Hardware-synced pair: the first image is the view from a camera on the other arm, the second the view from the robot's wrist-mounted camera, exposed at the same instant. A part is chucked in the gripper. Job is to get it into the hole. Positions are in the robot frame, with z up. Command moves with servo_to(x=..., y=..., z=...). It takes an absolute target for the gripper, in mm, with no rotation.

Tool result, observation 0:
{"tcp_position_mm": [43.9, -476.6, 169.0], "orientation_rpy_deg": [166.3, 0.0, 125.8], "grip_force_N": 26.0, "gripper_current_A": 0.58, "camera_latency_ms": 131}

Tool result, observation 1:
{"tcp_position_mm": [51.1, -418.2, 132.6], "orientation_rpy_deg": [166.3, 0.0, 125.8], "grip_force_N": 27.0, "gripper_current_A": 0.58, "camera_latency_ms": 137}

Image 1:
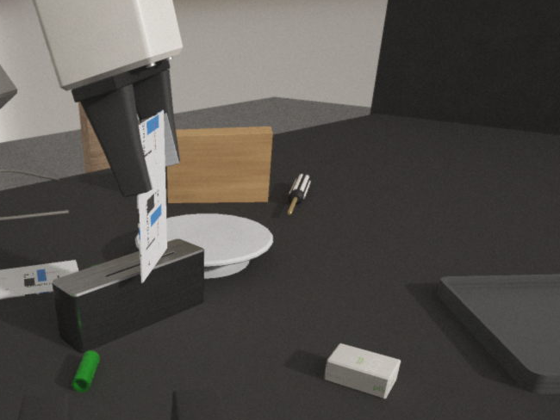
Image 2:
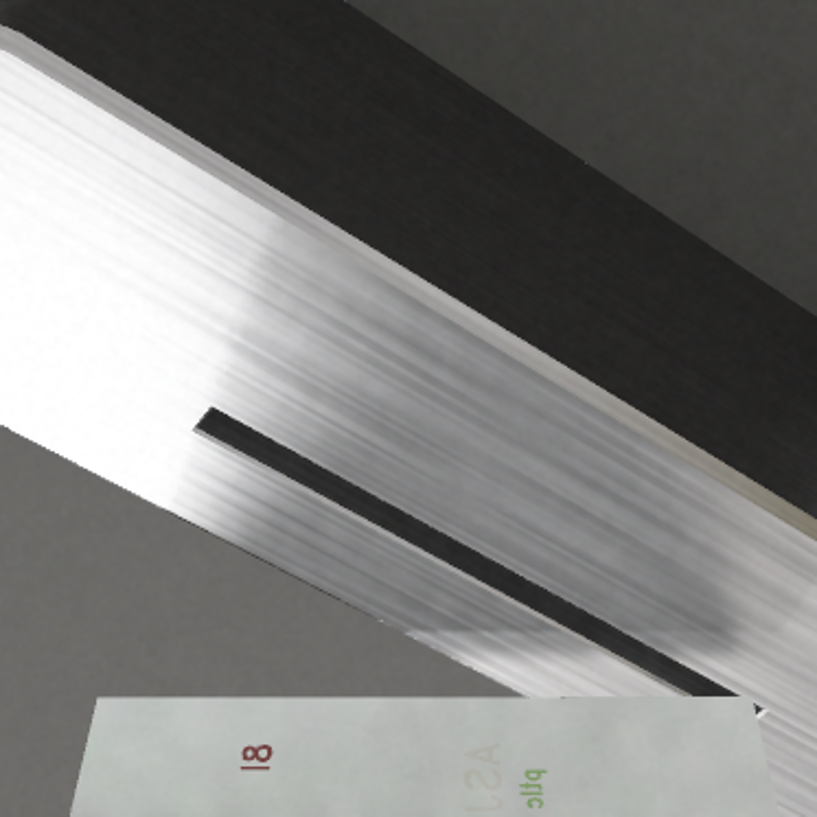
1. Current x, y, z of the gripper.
[51.1, -418.2, 132.6]
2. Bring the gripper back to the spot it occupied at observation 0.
servo_to(x=43.9, y=-476.6, z=169.0)
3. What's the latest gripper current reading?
0.58 A
